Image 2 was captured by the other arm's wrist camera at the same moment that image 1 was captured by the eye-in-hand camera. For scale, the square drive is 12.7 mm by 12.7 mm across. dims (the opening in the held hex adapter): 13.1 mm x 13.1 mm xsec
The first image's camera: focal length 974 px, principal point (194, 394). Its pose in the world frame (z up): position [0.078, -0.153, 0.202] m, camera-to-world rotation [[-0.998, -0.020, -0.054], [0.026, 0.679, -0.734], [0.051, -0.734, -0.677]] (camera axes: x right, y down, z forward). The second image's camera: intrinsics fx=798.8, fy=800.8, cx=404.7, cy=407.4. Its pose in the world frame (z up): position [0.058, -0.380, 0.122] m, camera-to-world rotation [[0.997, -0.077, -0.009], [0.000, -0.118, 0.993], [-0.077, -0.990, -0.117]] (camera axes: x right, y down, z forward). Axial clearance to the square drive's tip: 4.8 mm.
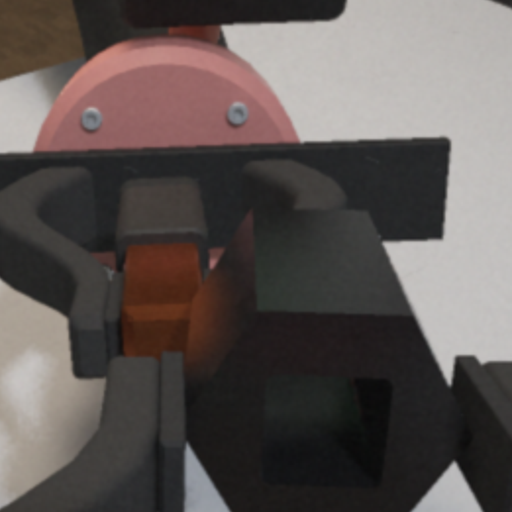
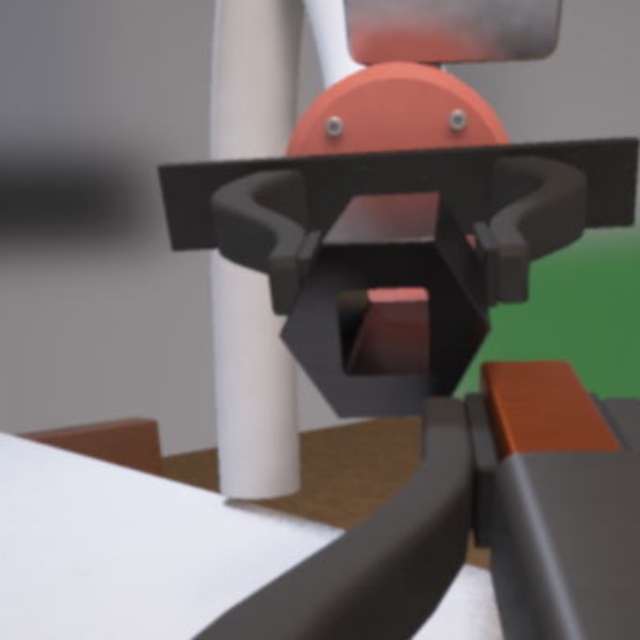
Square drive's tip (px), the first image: (165, 348)
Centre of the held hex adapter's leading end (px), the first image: (302, 302)
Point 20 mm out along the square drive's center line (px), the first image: (167, 408)
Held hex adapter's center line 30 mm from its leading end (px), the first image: (318, 393)
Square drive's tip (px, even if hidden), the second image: (521, 398)
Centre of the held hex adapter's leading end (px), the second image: (383, 333)
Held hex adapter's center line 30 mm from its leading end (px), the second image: (397, 280)
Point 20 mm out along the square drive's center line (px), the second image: (502, 351)
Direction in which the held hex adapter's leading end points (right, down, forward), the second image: [-0.06, 0.40, -0.91]
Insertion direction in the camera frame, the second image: [0.02, 0.40, -0.92]
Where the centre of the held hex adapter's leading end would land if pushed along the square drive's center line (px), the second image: (383, 344)
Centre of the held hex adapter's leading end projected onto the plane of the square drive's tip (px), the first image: (298, 290)
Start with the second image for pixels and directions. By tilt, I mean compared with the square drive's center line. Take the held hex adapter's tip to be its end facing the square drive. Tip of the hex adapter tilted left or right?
Left
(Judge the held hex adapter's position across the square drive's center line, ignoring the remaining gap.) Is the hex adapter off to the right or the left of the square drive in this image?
The left
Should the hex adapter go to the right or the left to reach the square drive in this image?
The right
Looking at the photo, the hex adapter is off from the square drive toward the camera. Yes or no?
Yes
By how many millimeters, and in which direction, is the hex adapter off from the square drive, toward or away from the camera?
12.5 mm toward the camera
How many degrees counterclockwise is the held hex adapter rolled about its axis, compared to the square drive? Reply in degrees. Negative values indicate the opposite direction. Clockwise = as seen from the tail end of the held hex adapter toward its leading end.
-3
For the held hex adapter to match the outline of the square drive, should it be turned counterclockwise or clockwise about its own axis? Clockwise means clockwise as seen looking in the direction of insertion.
Counterclockwise
